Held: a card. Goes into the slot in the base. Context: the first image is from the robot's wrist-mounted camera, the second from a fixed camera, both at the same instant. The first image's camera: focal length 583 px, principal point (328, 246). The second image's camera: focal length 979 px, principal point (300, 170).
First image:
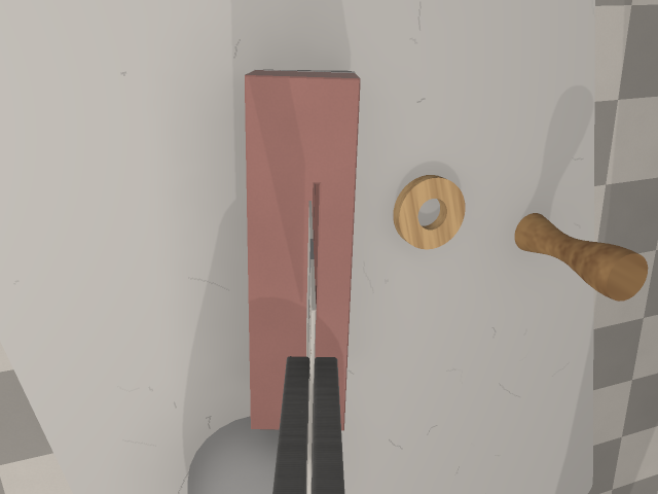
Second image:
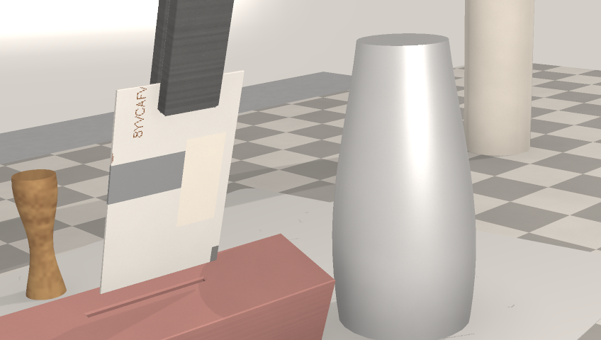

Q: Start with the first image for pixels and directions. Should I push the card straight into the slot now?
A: Not yet. Shift the card 2.3 mm right and 3.0 mm toward the camera. Then push it straight in.
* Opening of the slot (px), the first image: (315, 255)
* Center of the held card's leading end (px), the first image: (308, 272)
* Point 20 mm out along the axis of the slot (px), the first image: (315, 275)
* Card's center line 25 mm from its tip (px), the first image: (309, 302)
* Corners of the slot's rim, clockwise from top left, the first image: (314, 185), (319, 186), (316, 318), (311, 318)
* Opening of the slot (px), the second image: (148, 295)
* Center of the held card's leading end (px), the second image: (160, 276)
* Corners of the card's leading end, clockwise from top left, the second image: (102, 292), (212, 259), (213, 261), (103, 293)
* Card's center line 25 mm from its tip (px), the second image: (166, 223)
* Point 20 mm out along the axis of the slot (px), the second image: (153, 255)
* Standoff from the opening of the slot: 10.6 mm
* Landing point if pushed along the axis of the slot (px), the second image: (157, 297)
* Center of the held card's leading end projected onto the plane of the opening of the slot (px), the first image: (309, 262)
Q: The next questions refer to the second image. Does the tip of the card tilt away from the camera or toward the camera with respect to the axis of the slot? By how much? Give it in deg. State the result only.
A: 1° toward
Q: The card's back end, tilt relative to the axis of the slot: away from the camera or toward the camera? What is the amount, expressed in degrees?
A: 1° away
